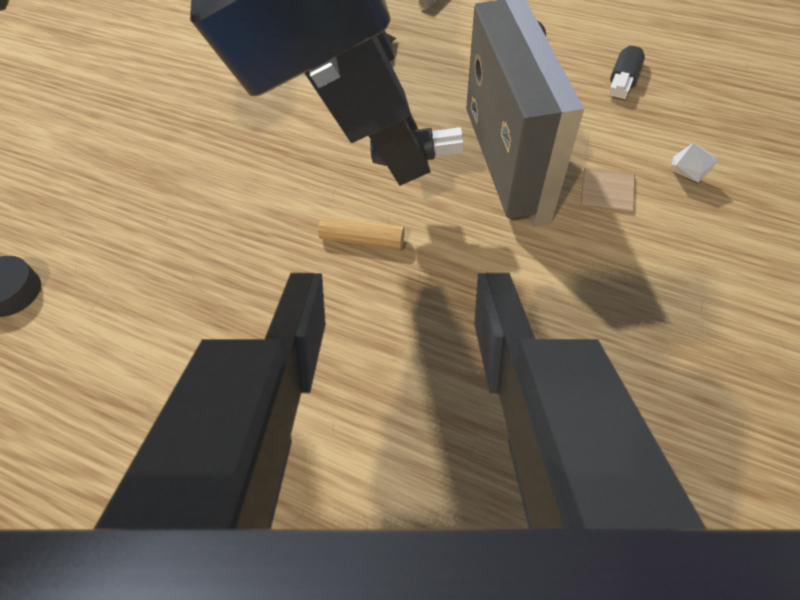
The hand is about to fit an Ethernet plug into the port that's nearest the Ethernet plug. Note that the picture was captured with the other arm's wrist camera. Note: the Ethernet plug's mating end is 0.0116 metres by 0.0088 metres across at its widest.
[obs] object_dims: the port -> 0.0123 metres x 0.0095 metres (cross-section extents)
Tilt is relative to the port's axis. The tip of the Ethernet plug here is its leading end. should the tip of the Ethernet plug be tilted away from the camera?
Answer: yes
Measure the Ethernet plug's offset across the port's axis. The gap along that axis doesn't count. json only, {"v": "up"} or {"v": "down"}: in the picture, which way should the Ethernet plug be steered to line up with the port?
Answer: {"v": "down"}
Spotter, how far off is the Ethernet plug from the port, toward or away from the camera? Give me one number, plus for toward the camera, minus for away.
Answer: -4.4 mm
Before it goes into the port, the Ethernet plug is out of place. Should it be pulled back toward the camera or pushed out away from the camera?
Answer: Pulled back
